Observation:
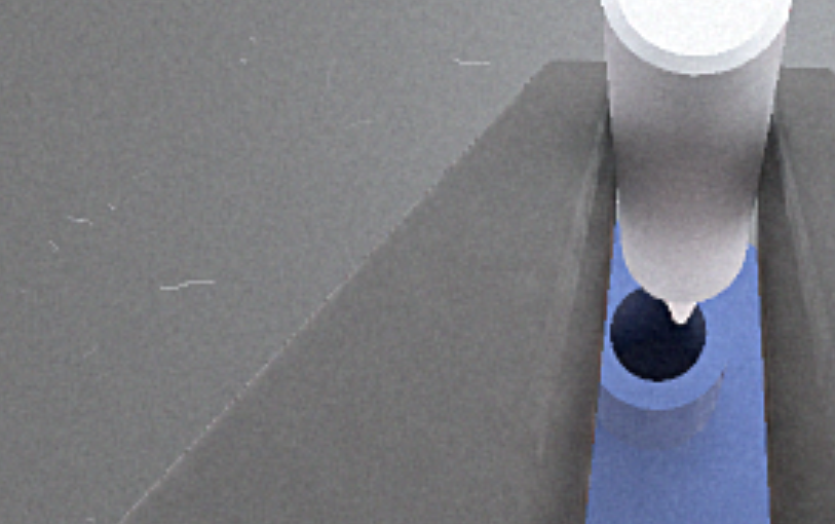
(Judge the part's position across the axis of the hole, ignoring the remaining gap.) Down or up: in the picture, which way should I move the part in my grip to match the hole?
down
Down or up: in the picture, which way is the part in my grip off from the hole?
up
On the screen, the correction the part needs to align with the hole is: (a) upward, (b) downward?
(b) downward
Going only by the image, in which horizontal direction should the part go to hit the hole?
Leftward
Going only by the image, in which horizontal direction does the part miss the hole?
Rightward
